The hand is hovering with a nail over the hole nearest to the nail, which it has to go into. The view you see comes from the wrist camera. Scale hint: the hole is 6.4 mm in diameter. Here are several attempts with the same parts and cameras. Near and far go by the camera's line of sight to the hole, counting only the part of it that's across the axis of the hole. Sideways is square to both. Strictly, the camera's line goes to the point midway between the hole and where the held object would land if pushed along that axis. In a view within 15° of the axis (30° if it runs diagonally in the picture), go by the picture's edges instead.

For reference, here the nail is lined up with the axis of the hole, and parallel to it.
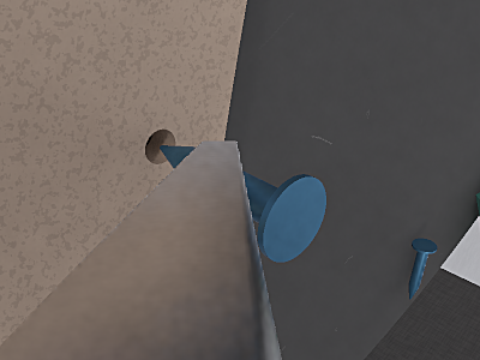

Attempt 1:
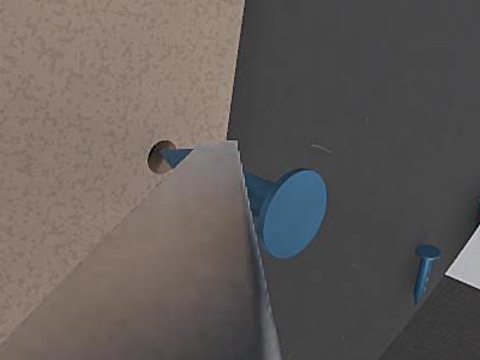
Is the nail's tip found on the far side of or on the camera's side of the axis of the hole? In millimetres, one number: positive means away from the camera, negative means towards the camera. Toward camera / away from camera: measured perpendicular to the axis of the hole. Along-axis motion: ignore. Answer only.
-2.0

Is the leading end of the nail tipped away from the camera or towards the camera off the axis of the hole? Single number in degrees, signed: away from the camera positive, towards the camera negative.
0
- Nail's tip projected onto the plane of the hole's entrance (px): (156, 149)
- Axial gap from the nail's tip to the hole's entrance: 1.6 mm

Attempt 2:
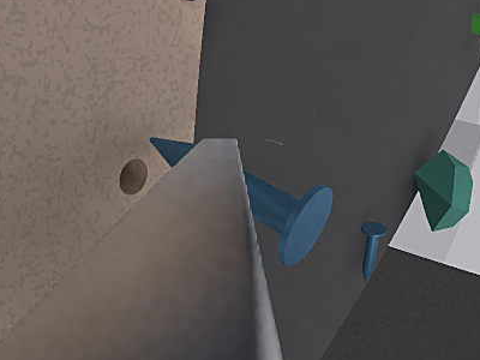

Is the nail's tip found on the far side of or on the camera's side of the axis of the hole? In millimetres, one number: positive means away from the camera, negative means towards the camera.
+0.1

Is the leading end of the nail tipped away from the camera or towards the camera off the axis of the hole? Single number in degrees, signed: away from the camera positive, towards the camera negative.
-4
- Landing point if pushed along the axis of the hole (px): (148, 138)
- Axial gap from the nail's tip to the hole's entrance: 0.7 mm

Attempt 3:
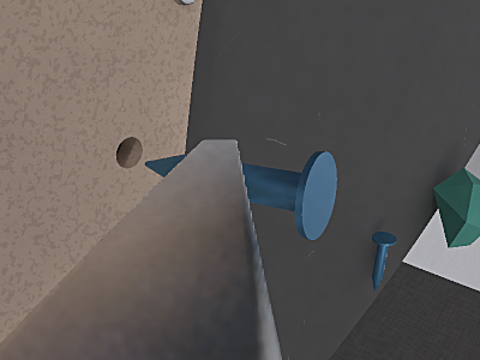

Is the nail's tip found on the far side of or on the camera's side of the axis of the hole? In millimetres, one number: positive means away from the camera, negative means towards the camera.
-5.9

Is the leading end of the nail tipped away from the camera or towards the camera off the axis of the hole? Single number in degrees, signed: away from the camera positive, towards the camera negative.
-7
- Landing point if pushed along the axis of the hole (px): (106, 144)
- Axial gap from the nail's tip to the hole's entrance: 12.9 mm

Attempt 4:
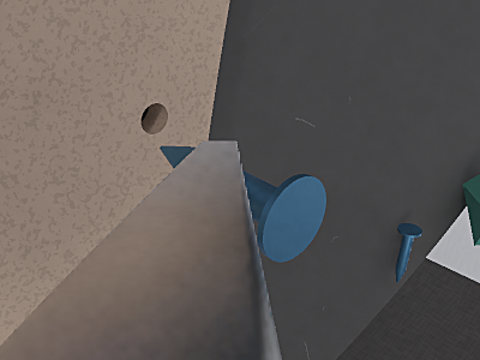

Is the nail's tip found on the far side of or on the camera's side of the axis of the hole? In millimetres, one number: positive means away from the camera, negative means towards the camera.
-4.6

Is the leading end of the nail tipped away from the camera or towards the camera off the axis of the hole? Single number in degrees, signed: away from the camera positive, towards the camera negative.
0
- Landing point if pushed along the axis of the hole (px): (127, 128)
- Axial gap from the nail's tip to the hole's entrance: 12.1 mm

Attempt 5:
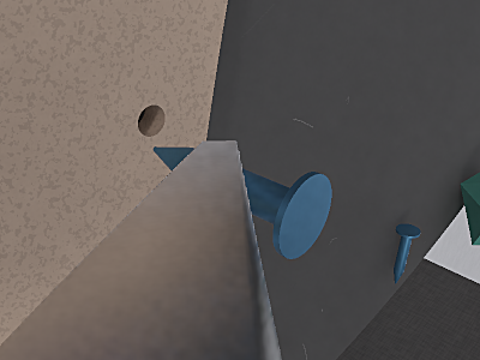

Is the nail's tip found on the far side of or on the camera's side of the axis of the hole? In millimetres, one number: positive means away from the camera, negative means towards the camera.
-4.8

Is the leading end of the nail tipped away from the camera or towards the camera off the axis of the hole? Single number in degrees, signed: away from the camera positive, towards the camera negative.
-5
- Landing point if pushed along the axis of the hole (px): (123, 131)
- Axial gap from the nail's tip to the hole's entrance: 10.9 mm
